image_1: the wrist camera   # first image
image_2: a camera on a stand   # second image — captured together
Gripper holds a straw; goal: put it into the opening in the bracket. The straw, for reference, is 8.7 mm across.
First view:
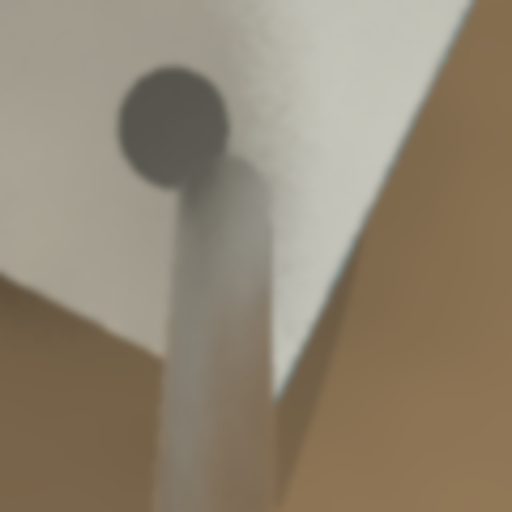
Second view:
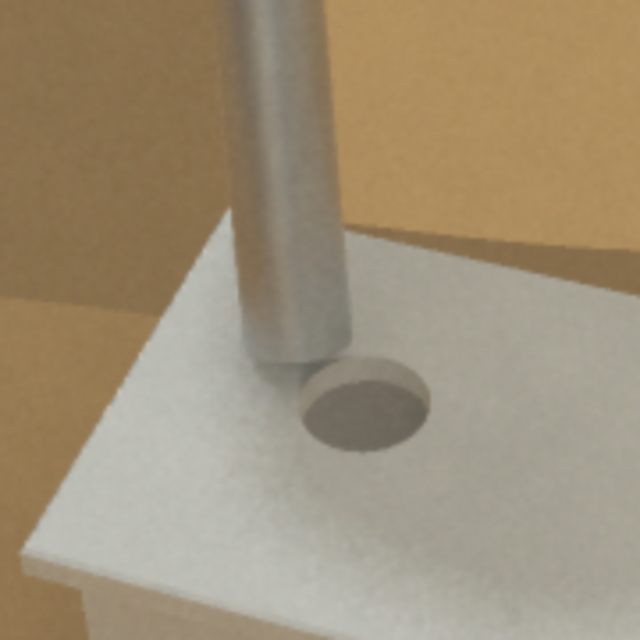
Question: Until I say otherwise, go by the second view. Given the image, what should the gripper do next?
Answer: Swing the straw's rear end 19° towards the camera, pivoting on its leading end. Shift the straw 4.7 mm right and 6.1 mm towards the camera. Then slide it straight in.
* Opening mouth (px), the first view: (173, 128)
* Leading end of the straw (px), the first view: (224, 203)
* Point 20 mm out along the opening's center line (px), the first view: (168, 128)
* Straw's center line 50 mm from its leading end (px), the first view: (215, 473)
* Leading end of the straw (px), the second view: (297, 339)
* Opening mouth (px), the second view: (364, 403)
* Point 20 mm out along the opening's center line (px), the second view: (347, 212)
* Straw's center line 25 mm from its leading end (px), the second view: (271, 40)
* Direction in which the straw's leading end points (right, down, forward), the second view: [0.09, 0.95, 0.30]
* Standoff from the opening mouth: 1.6 mm
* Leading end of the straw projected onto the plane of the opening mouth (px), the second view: (299, 353)
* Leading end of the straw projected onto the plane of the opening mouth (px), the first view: (223, 202)
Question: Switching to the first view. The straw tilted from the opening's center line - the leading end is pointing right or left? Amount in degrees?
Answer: Right, 1°
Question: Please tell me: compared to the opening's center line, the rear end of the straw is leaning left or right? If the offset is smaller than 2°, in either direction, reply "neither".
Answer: neither
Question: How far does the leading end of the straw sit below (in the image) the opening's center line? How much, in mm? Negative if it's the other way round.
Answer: 6.2
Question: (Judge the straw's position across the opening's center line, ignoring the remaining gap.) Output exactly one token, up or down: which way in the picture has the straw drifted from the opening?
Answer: down
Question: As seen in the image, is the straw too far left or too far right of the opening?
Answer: Too far right
